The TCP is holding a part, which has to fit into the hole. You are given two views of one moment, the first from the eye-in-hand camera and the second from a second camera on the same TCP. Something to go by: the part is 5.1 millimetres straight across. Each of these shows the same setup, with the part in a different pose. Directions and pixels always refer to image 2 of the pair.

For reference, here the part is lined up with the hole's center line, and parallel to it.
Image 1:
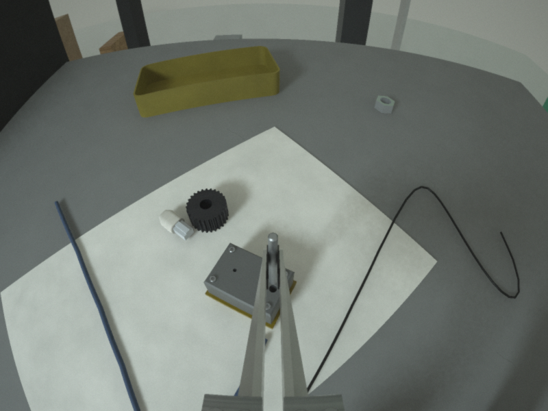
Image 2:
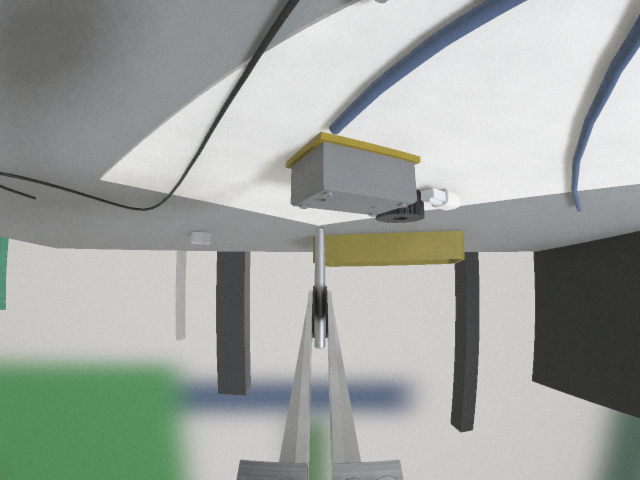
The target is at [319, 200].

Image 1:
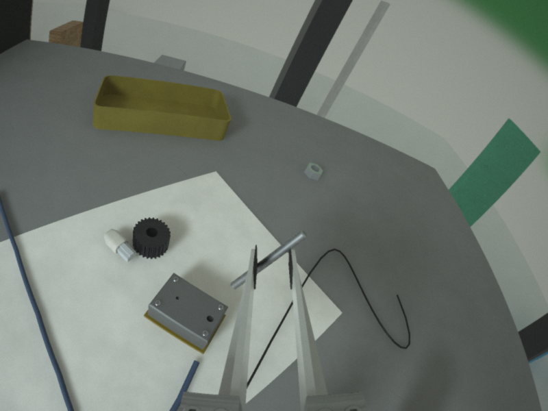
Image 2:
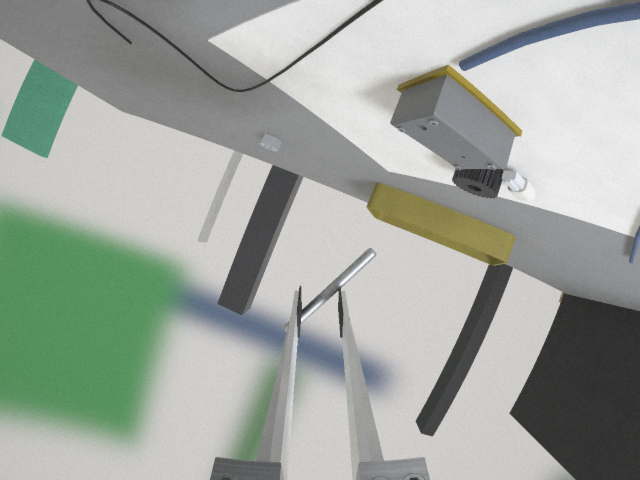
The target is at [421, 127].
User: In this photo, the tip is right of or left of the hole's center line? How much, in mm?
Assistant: 0 mm
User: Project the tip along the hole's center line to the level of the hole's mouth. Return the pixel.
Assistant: [422, 124]
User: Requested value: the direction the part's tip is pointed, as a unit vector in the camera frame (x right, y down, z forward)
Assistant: [0.71, -0.69, -0.17]

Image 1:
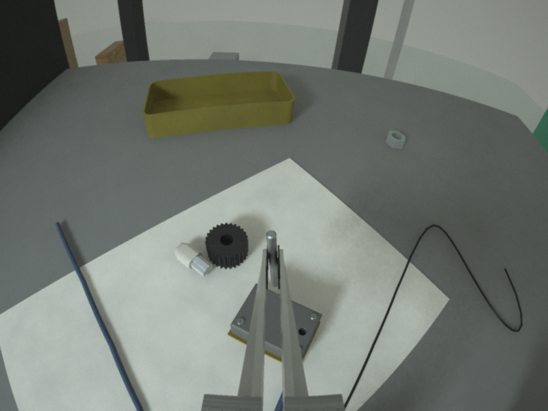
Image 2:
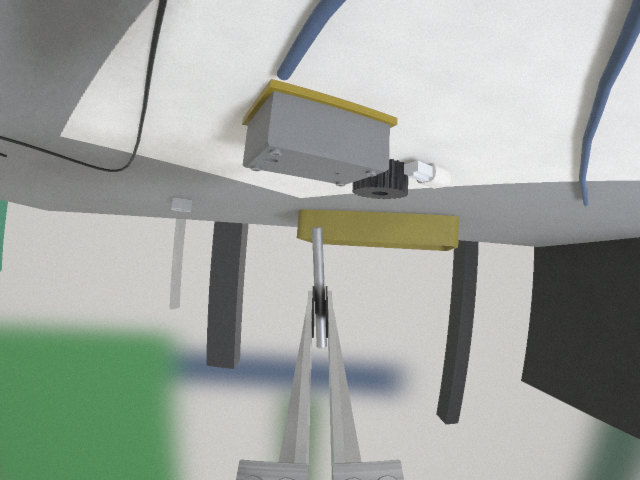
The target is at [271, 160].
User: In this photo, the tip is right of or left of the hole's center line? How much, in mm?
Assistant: 24 mm right
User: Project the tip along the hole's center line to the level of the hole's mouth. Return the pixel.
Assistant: [320, 178]
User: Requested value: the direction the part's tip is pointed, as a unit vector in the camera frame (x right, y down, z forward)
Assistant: [-0.04, -1.00, 0.08]
